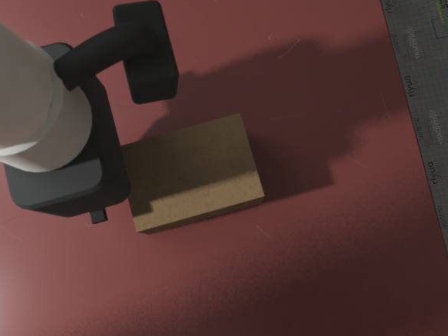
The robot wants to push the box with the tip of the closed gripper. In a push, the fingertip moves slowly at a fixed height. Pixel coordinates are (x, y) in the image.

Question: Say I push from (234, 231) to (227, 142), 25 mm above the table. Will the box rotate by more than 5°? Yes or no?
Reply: Yes
